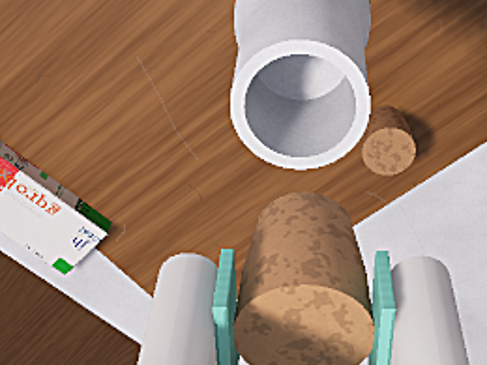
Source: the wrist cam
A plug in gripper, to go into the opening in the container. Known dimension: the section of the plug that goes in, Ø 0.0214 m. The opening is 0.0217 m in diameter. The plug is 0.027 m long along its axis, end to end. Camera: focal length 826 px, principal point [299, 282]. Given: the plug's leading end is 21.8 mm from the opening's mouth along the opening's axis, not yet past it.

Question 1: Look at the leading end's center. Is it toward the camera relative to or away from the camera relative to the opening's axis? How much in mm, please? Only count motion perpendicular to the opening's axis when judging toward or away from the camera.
13.8 mm away

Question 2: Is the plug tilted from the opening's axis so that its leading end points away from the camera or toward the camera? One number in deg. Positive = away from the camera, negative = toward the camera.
-5
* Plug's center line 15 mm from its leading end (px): [304, 286]
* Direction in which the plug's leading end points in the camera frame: [0.01, -0.68, 0.73]
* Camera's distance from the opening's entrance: 16.3 cm
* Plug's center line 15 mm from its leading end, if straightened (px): [303, 280]
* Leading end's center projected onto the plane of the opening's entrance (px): [305, 170]
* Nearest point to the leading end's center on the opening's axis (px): [298, 164]
